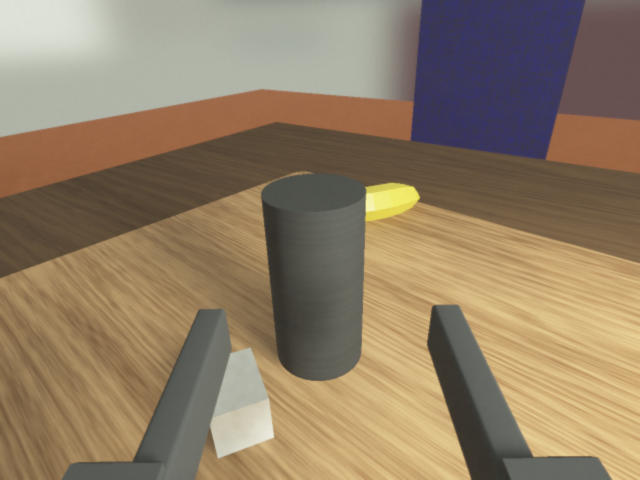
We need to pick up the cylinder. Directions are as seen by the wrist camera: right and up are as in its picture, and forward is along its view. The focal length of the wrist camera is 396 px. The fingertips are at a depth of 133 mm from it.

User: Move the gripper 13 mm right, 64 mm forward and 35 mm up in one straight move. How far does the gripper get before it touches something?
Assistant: About 58 mm
